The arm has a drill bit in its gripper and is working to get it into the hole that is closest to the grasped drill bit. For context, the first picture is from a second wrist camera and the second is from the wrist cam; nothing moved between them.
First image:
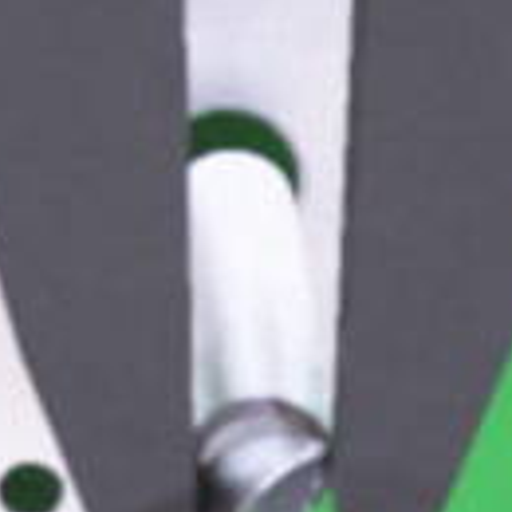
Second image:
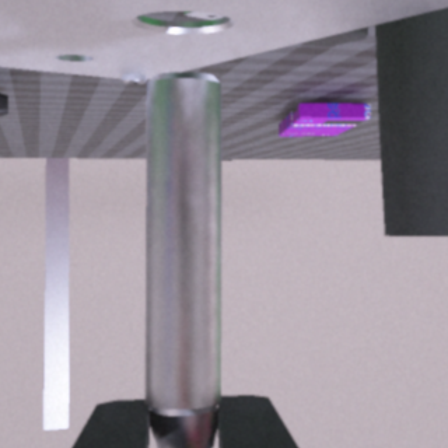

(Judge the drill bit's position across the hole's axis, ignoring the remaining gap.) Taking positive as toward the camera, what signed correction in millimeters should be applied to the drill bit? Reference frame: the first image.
-1.3 mm
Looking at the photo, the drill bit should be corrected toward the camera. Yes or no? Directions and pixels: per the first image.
No
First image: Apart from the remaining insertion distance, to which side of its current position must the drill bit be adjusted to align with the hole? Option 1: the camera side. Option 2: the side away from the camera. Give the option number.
2
